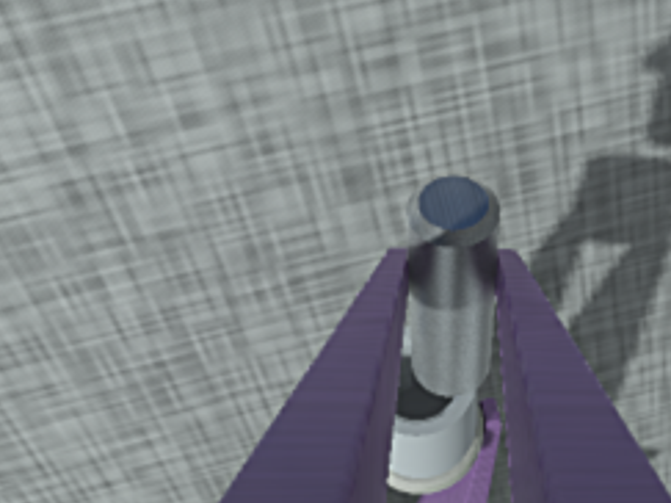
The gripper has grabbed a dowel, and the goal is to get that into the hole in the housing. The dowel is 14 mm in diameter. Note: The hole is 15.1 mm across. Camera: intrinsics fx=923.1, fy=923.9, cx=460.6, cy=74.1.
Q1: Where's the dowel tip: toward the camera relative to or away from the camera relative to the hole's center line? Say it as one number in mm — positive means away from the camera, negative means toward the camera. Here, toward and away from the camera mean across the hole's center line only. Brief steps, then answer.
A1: Tip at (450, 365), hole at (417, 378)
Gap along the axis ≈ 8.4 mm
Pushed straight in, it lands at (451, 386)
Its miss has a component of 11.0 px toward the camera
Scale that way ≈ 5.12 px/mm
Offset = 11.0 / 5.12 = 2.1 mm
So: -2.1

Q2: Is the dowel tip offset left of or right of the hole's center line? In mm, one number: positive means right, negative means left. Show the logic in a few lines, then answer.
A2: Tip at (450, 365), hole at (417, 378)
Gap along the axis ≈ 8.4 mm
Pushed straight in, it lands at (451, 386)
Its miss has a component of 33.1 px right
Scale that way ≈ 5.4 px/mm
Offset = 33.1 / 5.4 = 6.1 mm
So: 6.1

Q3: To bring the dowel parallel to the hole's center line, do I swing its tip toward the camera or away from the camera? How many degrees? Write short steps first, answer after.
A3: If it were straight, the dowel would be seen about 27° from end-on
It's seen about 31° from end-on
Its back end leans 31 - 27 = 4° away from the camera, so its tip points toward the camera
So: Away, 4 degrees

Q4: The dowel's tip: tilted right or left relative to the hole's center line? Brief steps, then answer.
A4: Tip at (450, 365)
30 mm back along its center line: (452, 261)
If it were straight, that would be at (448, 274)
The difference has a component of 5.6 px right
At about 6.42 px/mm, that's 5.6 / 6.42 = 0.9 mm
Its back end leans asin(0.9 / 30) = 2° that way, so its tip points left
So: Left

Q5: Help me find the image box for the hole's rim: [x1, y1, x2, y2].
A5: [377, 341, 458, 417]

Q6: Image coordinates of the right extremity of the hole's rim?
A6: (458, 375)

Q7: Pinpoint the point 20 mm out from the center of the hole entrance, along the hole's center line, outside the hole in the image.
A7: (413, 324)
